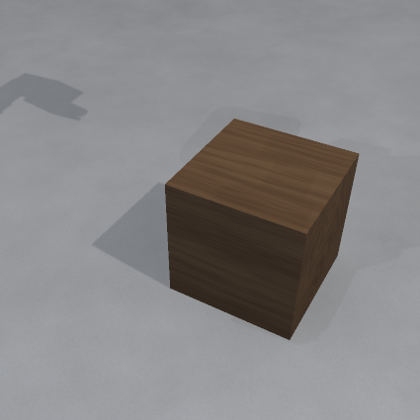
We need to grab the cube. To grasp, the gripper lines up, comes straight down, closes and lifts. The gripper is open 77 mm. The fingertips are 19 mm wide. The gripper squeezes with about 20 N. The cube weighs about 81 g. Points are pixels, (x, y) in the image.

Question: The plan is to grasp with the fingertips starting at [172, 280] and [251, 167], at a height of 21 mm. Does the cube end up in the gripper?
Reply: Yes
